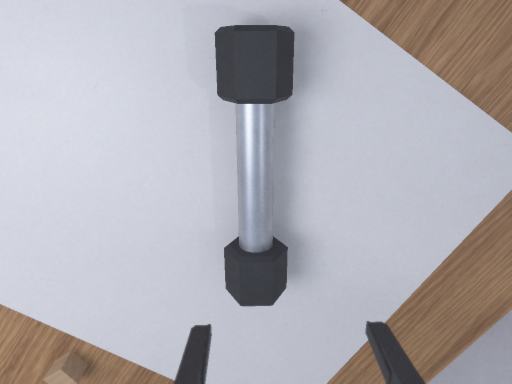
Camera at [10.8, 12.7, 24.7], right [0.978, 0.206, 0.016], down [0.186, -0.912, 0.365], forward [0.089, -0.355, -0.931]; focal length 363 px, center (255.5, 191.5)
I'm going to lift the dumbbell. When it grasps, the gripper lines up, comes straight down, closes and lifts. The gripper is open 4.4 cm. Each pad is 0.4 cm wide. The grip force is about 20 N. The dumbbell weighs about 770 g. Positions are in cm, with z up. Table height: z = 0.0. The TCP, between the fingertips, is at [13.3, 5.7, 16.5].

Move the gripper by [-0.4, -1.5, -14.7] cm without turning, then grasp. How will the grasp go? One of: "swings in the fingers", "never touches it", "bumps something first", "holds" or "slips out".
holds

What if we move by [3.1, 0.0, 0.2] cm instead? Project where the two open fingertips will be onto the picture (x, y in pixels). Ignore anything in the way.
[318, 351] and [471, 348]

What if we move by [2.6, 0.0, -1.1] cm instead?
[296, 315] and [433, 313]
